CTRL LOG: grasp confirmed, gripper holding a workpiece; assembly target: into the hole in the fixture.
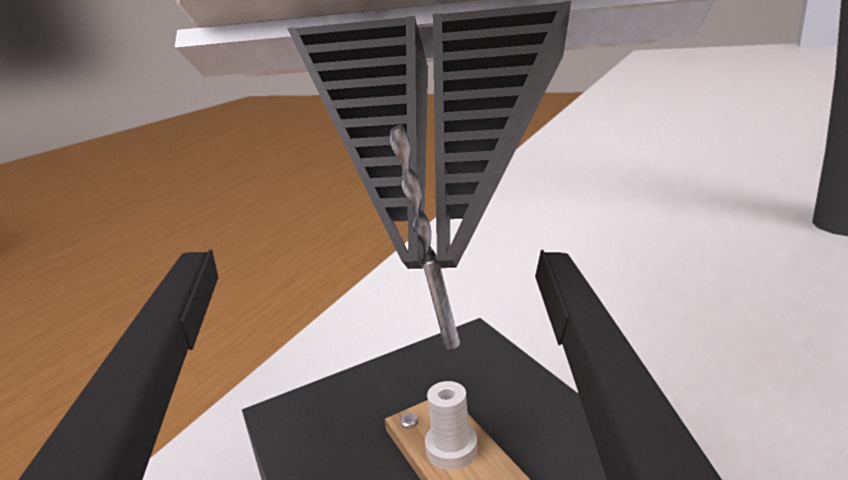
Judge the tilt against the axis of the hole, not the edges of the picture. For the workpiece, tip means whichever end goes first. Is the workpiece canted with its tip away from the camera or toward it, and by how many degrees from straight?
Tip away from the camera, 4°

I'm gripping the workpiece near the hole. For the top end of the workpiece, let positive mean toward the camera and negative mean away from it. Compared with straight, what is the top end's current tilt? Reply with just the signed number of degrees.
4

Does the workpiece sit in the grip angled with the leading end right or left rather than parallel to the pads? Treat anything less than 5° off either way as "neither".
right

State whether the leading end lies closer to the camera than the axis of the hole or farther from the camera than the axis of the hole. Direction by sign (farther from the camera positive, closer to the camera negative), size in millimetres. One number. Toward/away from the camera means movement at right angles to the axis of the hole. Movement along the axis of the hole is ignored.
0.3
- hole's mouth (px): (446, 393)
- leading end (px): (452, 345)
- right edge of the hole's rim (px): (454, 393)
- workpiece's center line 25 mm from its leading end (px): (429, 257)
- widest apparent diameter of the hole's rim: 17 px
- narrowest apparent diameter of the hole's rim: 11 px
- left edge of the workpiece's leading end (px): (444, 346)
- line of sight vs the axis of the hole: 51°
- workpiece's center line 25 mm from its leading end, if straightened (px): (444, 252)
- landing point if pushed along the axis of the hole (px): (456, 392)
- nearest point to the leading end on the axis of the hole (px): (442, 346)
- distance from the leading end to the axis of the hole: 2.5 mm
